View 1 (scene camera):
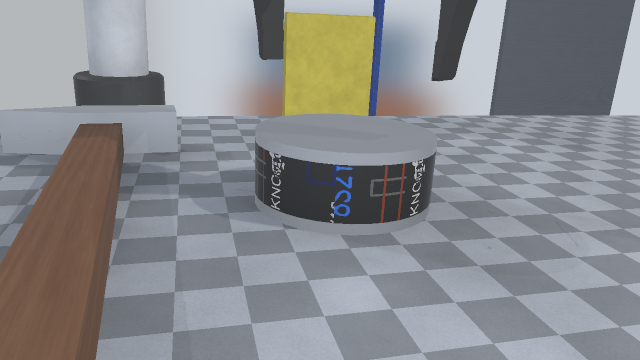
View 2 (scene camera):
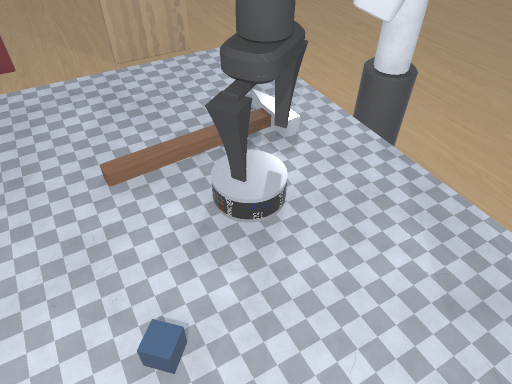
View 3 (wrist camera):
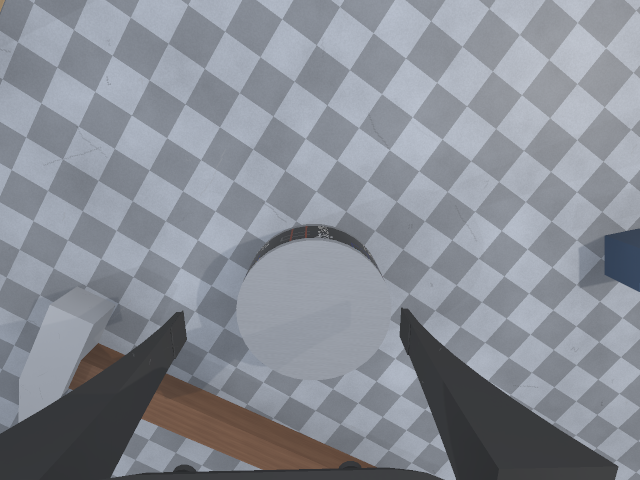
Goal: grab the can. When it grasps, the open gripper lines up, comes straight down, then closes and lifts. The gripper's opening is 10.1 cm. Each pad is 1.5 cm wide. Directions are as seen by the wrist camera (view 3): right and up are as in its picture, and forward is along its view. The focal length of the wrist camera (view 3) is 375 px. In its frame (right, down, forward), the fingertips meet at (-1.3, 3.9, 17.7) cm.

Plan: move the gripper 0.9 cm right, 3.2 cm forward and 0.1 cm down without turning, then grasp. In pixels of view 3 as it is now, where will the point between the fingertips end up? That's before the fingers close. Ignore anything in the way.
(314, 311)

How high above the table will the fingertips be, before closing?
3.2 cm

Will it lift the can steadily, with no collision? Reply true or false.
true

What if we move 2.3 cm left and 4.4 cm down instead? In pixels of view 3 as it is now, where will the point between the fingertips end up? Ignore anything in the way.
(244, 417)

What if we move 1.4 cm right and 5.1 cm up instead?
(322, 215)

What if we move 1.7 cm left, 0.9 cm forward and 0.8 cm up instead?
(259, 302)

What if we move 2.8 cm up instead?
(293, 264)
